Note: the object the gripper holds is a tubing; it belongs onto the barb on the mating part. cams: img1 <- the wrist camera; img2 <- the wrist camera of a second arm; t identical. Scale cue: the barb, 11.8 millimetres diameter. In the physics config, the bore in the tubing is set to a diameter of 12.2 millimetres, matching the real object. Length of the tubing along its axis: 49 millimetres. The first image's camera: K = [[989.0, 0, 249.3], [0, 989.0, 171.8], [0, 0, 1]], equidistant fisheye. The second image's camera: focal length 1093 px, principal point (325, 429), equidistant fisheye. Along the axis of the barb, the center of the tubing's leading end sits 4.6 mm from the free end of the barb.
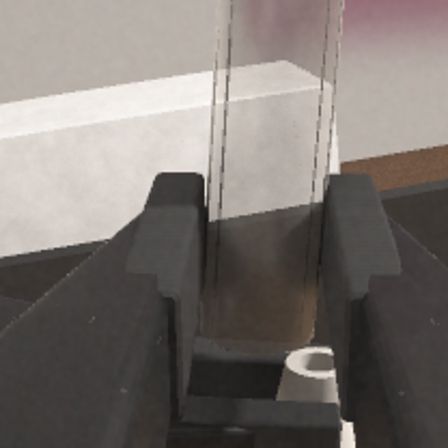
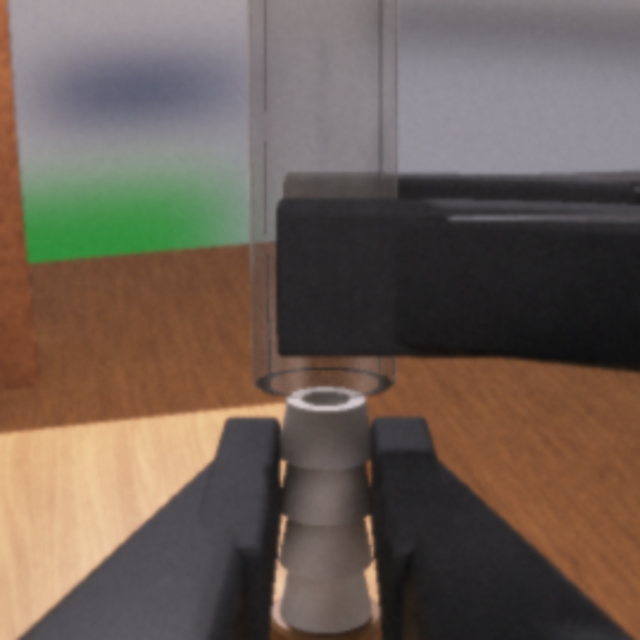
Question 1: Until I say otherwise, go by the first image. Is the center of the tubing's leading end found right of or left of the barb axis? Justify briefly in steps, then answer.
Leading end at (256, 330), barb at (319, 362)
Gap along the axis ≈ 4.6 mm
Pushed straight on, it lands at (255, 360)
Its miss has a component of 63.1 px left
Scale that way ≈ 7.25 px/mm
Offset = 63.1 / 7.25 = 8.7 mm
So: Left

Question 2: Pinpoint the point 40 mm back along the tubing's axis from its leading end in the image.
(277, 37)

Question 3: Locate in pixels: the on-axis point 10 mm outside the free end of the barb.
(322, 295)

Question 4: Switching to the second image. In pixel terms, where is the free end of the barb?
(326, 398)

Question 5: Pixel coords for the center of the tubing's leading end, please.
(324, 382)

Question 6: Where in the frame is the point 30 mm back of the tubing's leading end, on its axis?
(323, 103)

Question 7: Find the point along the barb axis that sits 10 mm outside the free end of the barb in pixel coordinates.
(326, 315)

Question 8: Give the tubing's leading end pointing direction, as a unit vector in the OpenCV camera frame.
[0.00, 0.96, 0.28]

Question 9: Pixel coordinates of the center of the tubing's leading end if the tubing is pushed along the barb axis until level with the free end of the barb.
(323, 422)
